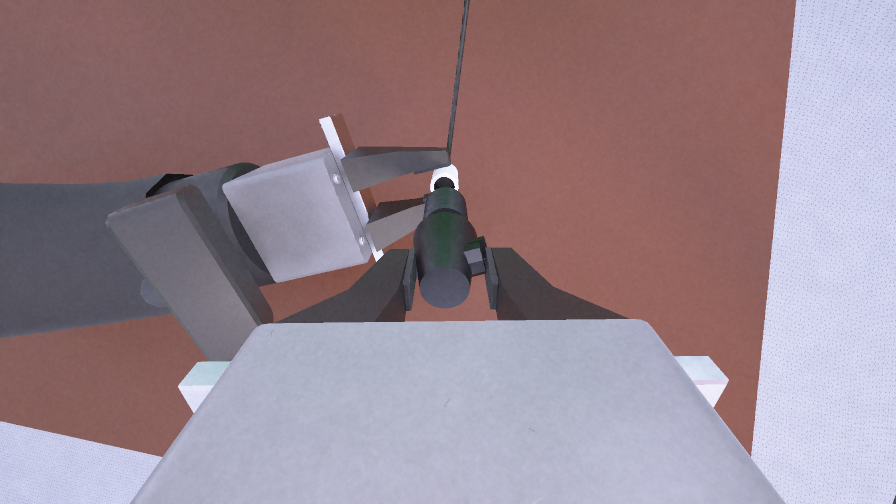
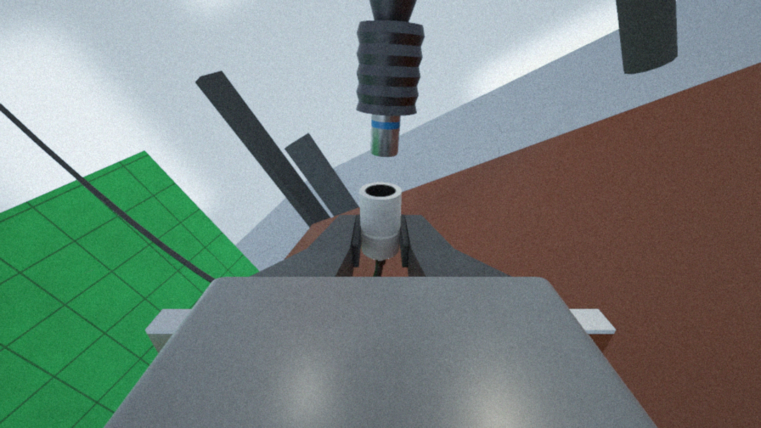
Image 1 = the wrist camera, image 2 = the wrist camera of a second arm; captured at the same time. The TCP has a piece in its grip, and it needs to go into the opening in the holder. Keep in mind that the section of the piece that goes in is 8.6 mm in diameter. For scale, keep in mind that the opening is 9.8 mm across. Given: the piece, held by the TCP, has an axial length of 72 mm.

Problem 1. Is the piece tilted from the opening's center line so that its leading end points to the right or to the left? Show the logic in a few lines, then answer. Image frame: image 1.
Leading end at [445, 196]
50 mm back along its center line: [445, 249]
If it were straight, that would be at [441, 243]
The difference has a component of 4.3 px to the right
At about 3.03 px/mm, that's 4.3 / 3.03 = 1.4 mm
Its back end leans asin(1.4 / 50) = 2° that way, so its leading end points to the left
Answer: Left
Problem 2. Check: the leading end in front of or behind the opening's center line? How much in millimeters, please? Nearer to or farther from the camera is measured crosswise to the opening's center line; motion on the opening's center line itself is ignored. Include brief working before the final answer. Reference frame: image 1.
Image 1: leading end at [445, 196], opening at [444, 187]
Image 2: leading end at [384, 153], opening at [380, 190]
Let g be the gap along the axis, d the offset away from image 1's camera, and s the offset to the right in image 1
s ≈ 1.2 mm
In image 1 it looks 4.1 mm out along the axis: 0.28 g + 0.96 d - 0.01 s = 4.1
In image 2 it looks 11.5 mm out along the axis: 0.91 g - 0.14 d + 0.38 s = 11.5
Solving: g = 12.2 mm, d = 0.7 mm
Answer: 0.7 mm behind
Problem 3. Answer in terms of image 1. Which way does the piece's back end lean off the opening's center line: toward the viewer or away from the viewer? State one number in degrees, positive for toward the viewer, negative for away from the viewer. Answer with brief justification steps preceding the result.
If it were straight, the piece would be seen about 18° from end-on
It's seen about 20° from end-on
Its back end leans 20 - 18 = 2° away from the viewer, so its leading end points toward the viewer
Answer: -2
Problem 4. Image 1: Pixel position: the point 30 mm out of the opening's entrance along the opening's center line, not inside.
[441, 207]
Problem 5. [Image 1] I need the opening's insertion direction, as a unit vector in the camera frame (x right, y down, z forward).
[0.02, -0.46, 0.89]
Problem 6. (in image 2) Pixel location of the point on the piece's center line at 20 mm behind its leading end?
[388, 82]
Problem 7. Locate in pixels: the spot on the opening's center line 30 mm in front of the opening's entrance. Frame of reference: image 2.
[380, 91]
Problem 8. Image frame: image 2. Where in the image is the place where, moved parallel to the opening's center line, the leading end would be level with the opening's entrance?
[383, 189]
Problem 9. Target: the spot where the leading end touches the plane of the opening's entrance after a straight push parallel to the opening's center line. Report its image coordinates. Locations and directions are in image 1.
[446, 188]
